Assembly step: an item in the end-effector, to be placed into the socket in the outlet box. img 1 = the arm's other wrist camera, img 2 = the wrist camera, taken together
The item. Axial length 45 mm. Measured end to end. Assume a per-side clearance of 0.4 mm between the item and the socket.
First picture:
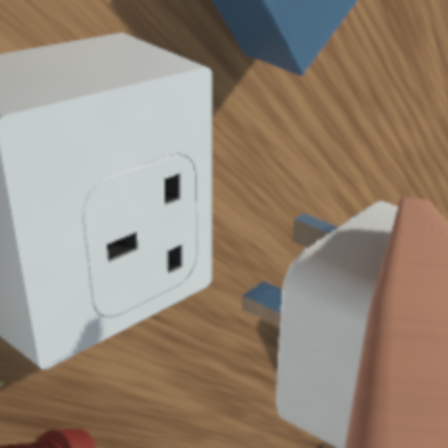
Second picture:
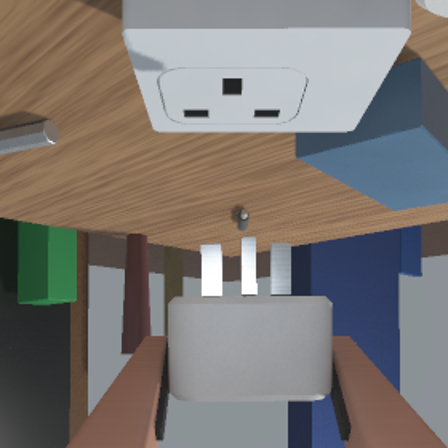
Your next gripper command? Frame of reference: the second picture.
Tilt the item's tail end 6° closer to the camera, pivoting on its tip. Move the item 4 mm left and 4 mm closer to the camera. Then guide it straight in.
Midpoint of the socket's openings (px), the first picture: (145, 237)
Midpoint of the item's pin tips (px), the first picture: (270, 280)
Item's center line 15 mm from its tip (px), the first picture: (322, 304)
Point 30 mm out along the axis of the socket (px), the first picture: (226, 284)
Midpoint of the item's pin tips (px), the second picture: (247, 240)
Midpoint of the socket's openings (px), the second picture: (231, 99)
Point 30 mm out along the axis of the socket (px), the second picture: (232, 200)
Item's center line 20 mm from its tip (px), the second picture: (247, 307)
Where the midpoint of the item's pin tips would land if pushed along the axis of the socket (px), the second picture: (247, 105)
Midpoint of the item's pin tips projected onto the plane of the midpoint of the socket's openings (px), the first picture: (157, 217)
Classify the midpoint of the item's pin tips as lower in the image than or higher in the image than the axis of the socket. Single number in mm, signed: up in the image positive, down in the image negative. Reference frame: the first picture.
+6
